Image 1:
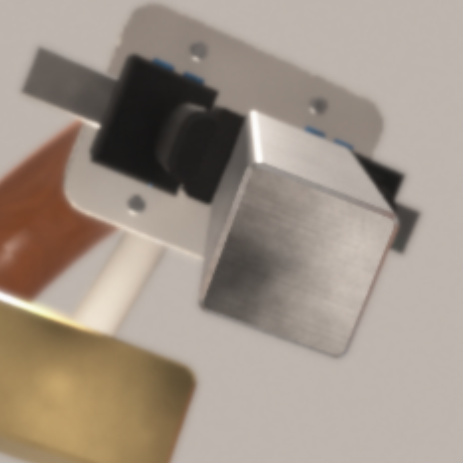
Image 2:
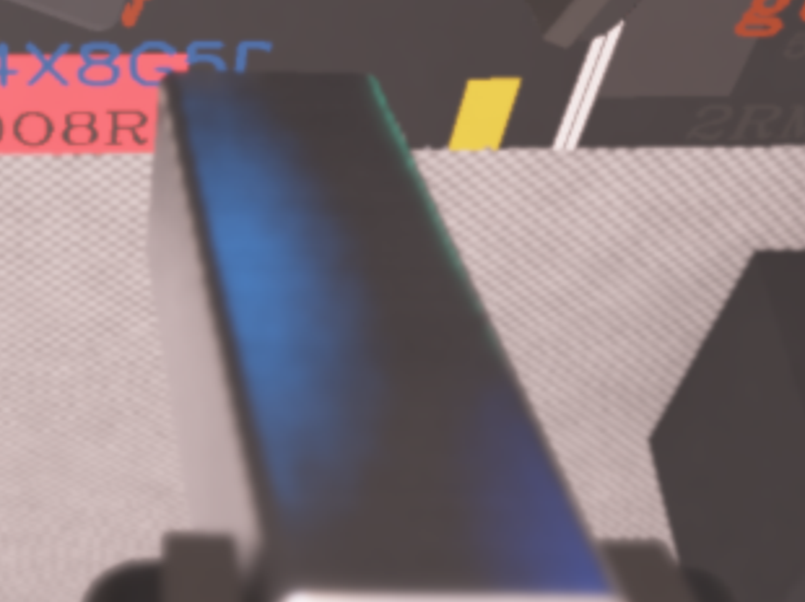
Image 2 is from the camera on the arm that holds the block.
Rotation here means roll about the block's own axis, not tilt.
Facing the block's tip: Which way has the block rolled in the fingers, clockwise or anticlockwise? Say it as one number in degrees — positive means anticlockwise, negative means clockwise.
3
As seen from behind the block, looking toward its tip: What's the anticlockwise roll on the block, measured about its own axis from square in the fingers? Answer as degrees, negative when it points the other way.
-3
